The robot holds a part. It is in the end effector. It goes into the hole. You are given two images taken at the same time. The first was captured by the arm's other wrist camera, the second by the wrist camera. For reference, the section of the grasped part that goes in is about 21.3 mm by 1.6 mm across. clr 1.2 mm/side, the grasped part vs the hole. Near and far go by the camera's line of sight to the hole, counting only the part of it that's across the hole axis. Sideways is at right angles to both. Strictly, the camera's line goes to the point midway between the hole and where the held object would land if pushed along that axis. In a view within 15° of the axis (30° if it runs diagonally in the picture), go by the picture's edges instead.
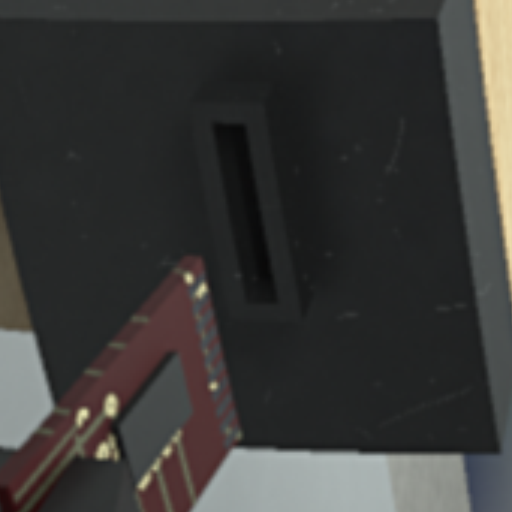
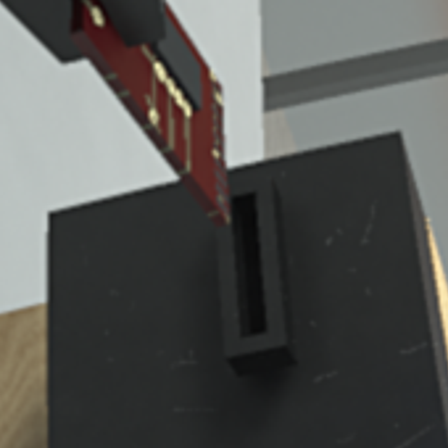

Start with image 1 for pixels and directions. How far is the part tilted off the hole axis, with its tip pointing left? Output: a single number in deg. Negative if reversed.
-6
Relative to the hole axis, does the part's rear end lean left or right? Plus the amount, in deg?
6° left
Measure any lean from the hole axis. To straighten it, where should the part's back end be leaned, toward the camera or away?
It should be leaned toward the camera.
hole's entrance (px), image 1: [245, 216]
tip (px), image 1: [214, 348]
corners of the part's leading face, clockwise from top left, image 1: [186, 254], [201, 256], [241, 434], [227, 432]
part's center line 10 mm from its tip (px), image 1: [173, 402]
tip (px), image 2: [220, 155]
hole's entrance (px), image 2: [248, 262]
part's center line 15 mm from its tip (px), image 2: [170, 85]
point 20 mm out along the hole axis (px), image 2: [207, 183]
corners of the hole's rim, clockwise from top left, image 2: [230, 196], [256, 190], [268, 332], [240, 338]
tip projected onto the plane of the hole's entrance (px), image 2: [272, 263]
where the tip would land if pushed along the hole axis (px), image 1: [277, 224]
